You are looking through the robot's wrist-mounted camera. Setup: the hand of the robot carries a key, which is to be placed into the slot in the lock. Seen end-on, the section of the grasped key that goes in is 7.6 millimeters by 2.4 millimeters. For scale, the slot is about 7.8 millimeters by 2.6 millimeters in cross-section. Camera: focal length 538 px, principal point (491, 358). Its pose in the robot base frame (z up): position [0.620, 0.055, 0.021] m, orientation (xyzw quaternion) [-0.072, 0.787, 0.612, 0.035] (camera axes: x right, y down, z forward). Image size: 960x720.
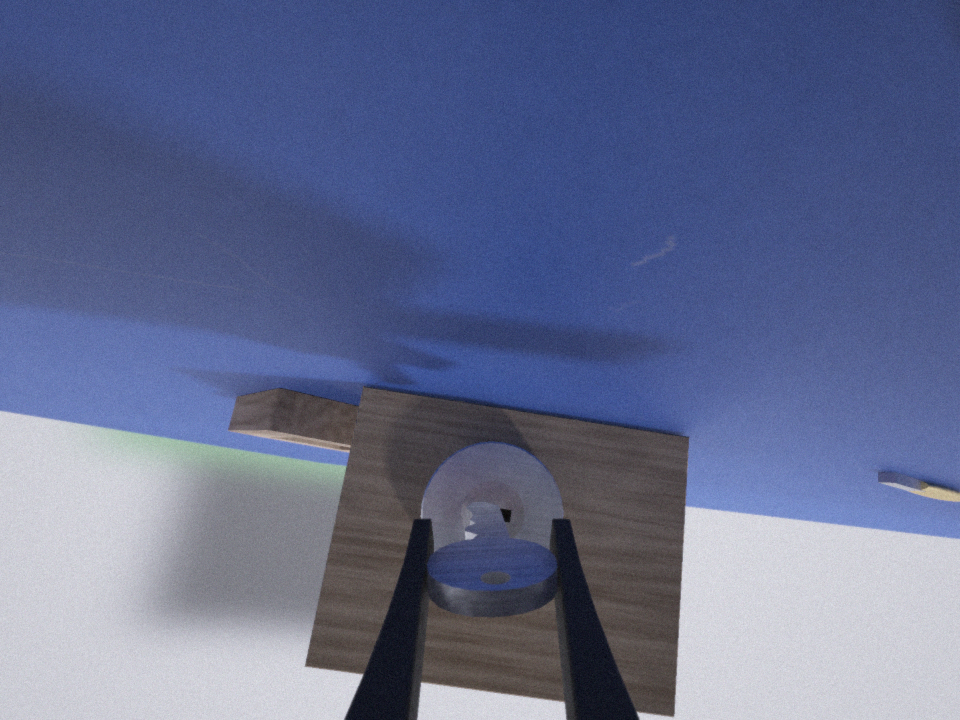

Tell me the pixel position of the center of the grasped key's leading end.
(478, 507)
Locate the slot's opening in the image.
(492, 513)
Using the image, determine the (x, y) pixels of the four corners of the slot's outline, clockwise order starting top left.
(475, 504), (511, 510), (510, 522), (473, 517)
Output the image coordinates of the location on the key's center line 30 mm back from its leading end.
(491, 571)
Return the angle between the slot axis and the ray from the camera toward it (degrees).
5°
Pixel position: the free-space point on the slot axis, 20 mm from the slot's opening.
(501, 517)
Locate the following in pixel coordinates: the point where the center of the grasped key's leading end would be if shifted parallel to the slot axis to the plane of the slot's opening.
(476, 506)
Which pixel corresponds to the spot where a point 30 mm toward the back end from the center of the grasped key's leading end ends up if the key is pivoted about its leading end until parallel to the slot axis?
(488, 513)
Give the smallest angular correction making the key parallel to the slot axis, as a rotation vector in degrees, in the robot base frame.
[15, 0, 3]
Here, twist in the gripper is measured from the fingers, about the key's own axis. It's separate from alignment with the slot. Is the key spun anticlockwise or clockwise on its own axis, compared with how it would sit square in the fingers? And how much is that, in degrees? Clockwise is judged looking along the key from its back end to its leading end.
anticlockwise, 1°
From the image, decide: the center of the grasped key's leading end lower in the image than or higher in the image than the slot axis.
higher
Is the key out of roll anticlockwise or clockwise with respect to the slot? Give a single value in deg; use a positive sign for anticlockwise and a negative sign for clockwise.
11
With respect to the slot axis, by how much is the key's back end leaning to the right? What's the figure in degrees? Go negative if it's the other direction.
1
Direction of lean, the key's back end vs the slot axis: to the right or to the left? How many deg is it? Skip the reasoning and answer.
right, 1°
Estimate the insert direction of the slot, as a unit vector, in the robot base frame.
[0.00, 1.00, 0.00]
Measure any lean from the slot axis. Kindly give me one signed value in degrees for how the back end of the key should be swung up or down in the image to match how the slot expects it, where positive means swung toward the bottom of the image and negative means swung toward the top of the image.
-16°
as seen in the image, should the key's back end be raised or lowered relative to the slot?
it should be raised.
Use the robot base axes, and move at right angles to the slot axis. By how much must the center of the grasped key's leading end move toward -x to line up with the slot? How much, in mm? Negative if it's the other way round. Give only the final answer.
3.7
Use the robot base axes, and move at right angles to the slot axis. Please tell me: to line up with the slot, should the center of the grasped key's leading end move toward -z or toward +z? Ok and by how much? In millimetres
+z, 0.9 mm
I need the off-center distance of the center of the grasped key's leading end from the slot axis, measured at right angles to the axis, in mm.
3.8 mm
